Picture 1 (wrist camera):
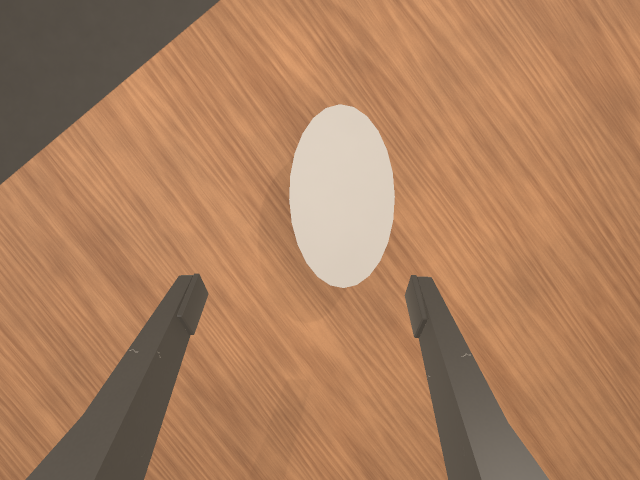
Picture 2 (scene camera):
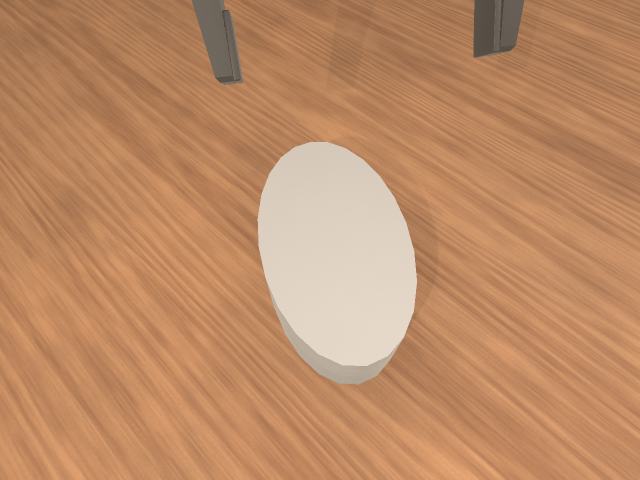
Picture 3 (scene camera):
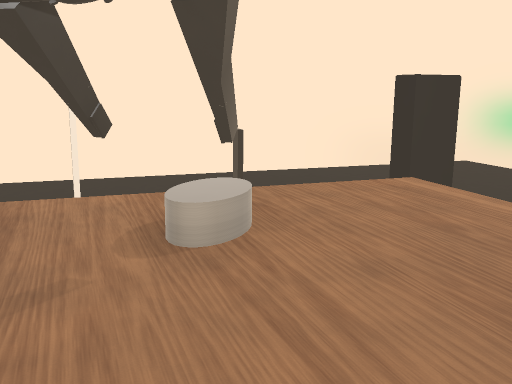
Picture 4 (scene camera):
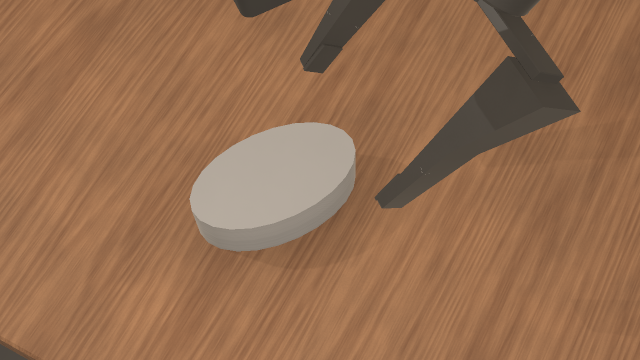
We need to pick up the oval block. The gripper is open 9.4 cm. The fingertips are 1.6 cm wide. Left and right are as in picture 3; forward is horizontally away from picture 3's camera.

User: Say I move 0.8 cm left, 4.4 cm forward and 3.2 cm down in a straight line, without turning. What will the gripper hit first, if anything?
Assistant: Nothing
